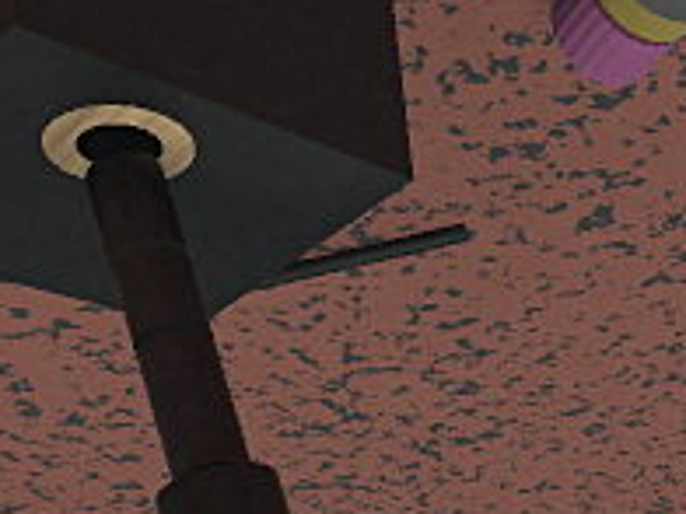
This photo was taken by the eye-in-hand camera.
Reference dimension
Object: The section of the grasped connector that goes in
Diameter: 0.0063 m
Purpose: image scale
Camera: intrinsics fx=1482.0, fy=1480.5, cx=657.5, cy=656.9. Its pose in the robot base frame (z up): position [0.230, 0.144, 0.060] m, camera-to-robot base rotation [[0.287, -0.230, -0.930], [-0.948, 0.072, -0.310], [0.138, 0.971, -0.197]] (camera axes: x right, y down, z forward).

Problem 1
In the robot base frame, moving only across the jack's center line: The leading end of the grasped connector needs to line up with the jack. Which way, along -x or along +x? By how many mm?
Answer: 0 mm
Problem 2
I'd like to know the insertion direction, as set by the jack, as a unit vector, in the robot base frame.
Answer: [0.00, 0.00, -1.00]
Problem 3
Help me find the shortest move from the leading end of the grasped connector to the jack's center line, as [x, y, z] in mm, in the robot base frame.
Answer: [0.1, 0.0, 0.0]
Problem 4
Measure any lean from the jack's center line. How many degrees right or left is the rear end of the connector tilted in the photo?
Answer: 10° right.
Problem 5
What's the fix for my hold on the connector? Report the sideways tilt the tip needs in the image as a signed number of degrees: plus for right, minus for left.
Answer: 10°
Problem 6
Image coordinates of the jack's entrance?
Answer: [119, 146]
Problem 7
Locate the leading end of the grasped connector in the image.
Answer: [121, 164]
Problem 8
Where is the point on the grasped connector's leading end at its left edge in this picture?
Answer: [93, 167]
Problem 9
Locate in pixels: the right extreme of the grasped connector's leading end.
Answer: [148, 161]
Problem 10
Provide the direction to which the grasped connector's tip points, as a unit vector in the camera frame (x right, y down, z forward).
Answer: [-0.32, -0.93, 0.19]
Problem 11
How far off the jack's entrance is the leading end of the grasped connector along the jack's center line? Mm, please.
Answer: 2 mm
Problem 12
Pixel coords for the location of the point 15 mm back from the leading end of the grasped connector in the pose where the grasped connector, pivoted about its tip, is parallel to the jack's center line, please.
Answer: [133, 330]
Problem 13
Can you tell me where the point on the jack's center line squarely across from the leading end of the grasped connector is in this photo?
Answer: [121, 164]
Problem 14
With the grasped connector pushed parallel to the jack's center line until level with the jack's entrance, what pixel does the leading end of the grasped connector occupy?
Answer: [120, 147]
